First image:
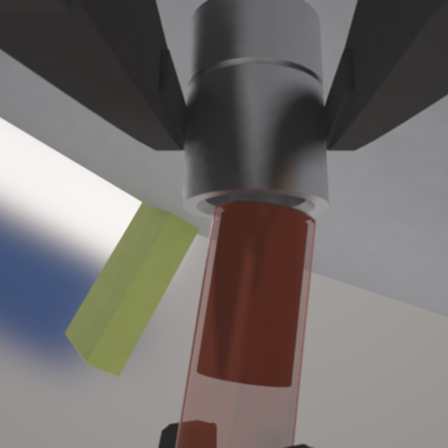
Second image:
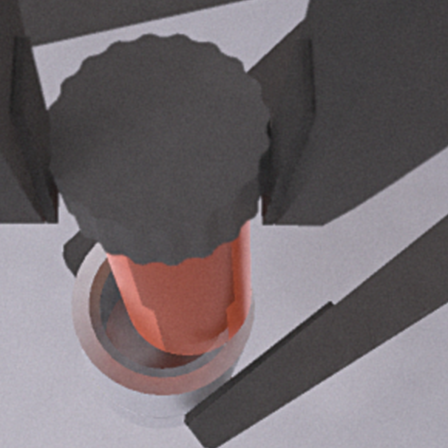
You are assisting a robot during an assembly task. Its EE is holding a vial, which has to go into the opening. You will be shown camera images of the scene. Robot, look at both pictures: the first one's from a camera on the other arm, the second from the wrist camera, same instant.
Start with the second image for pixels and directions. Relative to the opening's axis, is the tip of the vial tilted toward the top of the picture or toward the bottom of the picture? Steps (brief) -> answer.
Tip at [188, 295]
50 mm back along its center line: [166, 178]
If it were straight, that would be at [201, 208]
The difference has a component of 30.3 px toward the top of the picture
At about 6.48 px/mm, that's 30.3 / 6.48 = 4.7 mm
Its tail end leans asin(4.7 / 50) = 5° that way, so its tip points toward the bottom of the picture
Answer: Down
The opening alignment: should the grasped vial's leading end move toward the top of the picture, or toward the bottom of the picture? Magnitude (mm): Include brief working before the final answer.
Tip at [188, 295], opening at [163, 302]
Gap along the axis ≈ 2.1 mm
Pushed straight in, it lands at [188, 298]
Its miss has a component of 4.3 px toward the top of the picture
Scale that way ≈ 5.04 px/mm
Offset = 4.3 / 5.04 = 0.9 mm
Answer: Down, 0.9 mm
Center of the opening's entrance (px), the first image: [255, 207]
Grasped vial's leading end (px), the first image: [265, 212]
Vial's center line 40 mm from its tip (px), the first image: [241, 398]
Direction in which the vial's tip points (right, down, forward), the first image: [0.14, -0.94, 0.31]
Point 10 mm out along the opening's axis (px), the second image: [163, 289]
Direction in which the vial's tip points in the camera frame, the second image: [0.08, 0.44, 0.89]
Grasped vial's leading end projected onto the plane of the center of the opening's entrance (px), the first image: [265, 203]
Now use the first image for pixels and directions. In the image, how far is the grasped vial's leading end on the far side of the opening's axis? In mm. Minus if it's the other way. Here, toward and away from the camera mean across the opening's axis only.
-4.3
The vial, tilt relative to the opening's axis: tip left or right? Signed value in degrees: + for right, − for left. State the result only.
8
